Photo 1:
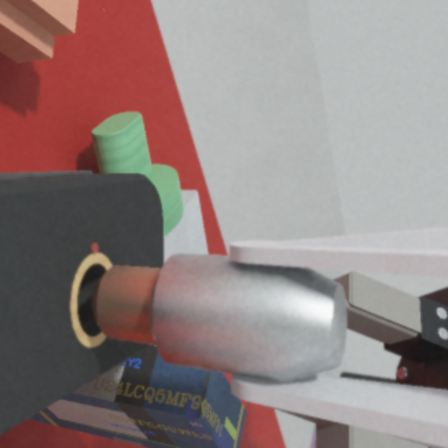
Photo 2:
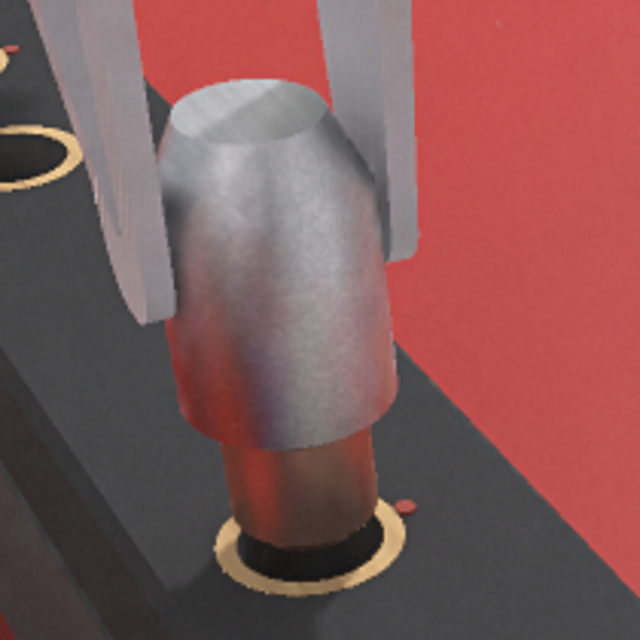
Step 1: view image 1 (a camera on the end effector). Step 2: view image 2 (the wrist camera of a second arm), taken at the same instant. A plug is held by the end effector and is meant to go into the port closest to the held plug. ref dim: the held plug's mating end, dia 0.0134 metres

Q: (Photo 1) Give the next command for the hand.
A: It's lined up and straight, so slide it straight in.
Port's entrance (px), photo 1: (95, 299)
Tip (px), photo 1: (104, 300)
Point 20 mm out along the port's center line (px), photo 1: (198, 310)
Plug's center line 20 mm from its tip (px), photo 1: (209, 311)
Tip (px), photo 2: (308, 521)
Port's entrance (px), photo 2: (310, 539)
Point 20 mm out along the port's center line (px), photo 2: (283, 351)
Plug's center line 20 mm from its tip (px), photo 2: (280, 331)
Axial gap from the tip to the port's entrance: 2.0 mm
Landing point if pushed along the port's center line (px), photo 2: (310, 539)
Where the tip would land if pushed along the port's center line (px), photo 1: (95, 299)
